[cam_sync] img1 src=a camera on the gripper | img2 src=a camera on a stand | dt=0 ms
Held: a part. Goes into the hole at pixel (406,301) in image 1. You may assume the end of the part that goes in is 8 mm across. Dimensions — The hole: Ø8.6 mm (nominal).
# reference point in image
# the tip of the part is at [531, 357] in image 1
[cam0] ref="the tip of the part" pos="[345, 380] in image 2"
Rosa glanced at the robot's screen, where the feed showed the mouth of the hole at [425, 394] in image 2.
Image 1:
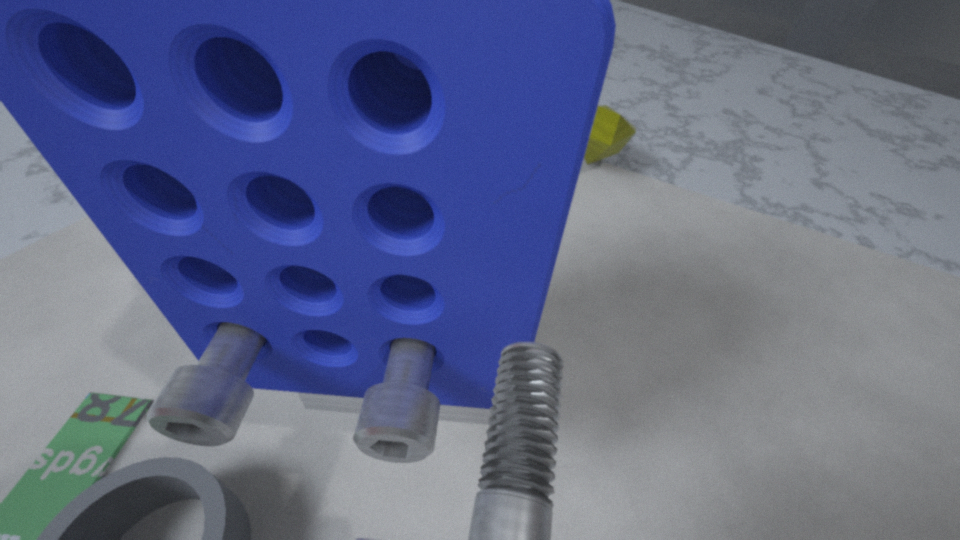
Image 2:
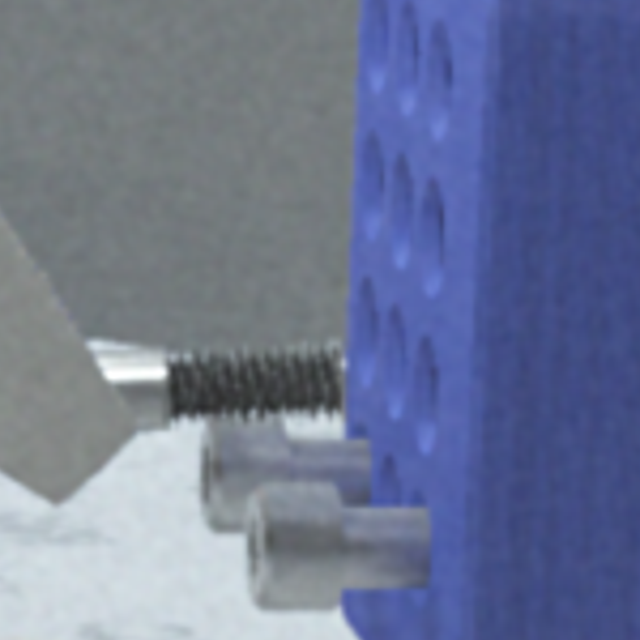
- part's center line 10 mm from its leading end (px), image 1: [521, 437]
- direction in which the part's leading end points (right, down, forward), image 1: [0.19, -0.75, 0.63]
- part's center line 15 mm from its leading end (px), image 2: [182, 388]
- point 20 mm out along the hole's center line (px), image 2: [220, 393]
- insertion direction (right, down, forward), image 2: [1.00, 0.01, 0.07]
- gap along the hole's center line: 11 mm
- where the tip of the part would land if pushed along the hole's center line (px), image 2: [466, 381]
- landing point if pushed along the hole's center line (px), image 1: [529, 289]

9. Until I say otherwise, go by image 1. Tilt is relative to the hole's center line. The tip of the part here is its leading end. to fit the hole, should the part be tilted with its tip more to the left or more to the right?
left

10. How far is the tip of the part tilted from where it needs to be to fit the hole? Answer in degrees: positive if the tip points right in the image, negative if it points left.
+7°

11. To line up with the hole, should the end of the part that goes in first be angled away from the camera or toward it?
away

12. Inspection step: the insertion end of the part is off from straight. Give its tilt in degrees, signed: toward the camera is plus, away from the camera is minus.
5°

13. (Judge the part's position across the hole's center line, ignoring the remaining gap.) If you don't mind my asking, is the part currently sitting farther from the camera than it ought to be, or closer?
closer
